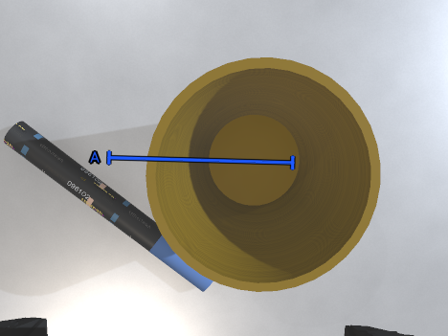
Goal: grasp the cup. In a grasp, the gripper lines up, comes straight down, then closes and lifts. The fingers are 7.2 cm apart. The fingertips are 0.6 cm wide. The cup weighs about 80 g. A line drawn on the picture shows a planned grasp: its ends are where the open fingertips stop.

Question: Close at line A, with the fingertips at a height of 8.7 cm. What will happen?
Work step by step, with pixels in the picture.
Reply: Open fingertips: (109, 157) and (292, 162)
Way in: clear.
The fingers overlap it by 1.6 cm from their tips.
Width at the pads: 0.4 cm
Once gripped, the pads press on it head-on.
Weight: about 80 g
Center of mass: (257, 167), 4.0 cm horizontally from the middle of where it's gripped
The pads can hold that.
Answer: It's held firmly, and lifts cleanly.
